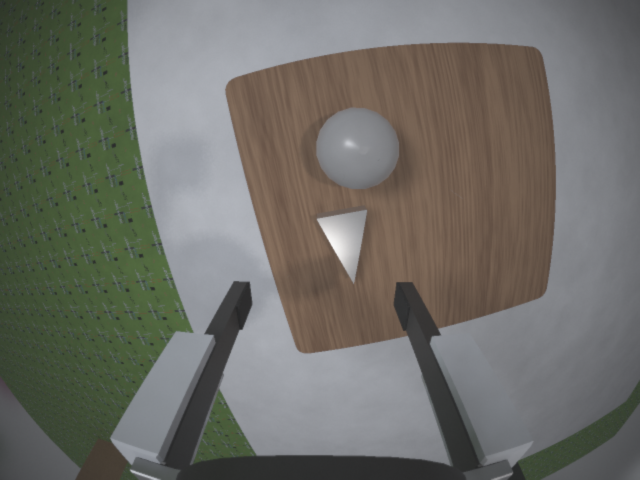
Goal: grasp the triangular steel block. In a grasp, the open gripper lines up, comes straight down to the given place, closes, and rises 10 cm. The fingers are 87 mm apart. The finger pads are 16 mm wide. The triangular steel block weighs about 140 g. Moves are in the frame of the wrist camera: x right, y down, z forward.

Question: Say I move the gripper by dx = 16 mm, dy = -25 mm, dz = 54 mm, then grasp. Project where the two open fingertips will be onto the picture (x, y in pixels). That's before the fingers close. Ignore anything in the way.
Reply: (286, 249) and (397, 249)

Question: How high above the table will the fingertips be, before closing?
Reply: 20 mm

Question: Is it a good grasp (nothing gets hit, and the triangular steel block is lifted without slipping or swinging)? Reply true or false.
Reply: false
